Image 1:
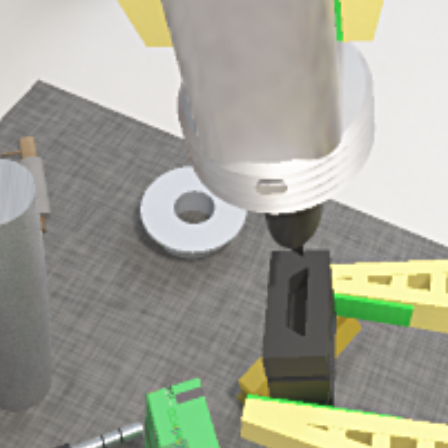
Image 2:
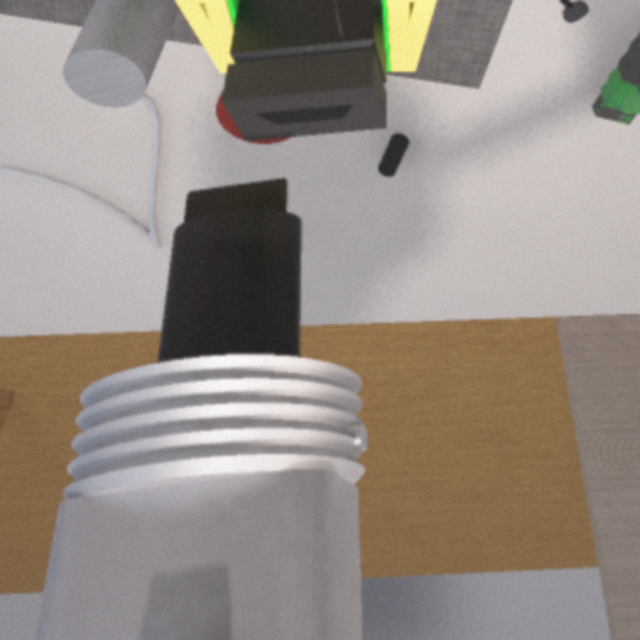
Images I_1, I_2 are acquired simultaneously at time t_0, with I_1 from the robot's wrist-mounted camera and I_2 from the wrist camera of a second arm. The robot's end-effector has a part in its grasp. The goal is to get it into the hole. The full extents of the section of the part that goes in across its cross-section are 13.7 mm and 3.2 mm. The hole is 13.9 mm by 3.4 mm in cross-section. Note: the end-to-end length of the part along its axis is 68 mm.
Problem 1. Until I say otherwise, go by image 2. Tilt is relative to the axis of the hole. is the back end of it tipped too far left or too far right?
right
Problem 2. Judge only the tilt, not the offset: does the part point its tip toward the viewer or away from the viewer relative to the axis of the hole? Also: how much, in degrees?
1° away
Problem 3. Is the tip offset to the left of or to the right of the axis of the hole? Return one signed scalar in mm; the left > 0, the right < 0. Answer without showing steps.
7.8
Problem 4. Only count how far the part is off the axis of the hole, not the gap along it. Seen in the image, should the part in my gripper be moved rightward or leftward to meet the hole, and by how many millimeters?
Rightward, 7.8 mm
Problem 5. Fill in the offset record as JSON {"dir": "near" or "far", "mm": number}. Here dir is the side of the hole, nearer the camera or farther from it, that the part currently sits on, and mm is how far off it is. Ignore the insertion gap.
{"dir": "far", "mm": 2.2}
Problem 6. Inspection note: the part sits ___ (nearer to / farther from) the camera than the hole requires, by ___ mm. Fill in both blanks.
Farther from, 2.2 mm
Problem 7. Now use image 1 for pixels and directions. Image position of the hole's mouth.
(297, 301)
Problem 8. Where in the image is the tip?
(297, 224)
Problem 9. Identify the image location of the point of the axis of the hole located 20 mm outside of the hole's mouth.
(286, 232)
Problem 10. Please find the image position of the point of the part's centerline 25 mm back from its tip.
(282, 134)
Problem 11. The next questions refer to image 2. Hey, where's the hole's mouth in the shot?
(306, 115)
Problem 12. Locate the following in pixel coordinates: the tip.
(240, 189)
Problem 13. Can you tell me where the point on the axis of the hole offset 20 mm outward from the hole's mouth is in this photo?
(296, 247)
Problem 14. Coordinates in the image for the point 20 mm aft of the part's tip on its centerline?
(230, 341)
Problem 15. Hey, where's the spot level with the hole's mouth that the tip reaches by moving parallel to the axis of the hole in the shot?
(250, 118)
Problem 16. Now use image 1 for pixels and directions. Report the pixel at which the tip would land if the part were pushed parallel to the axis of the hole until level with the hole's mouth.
(302, 262)
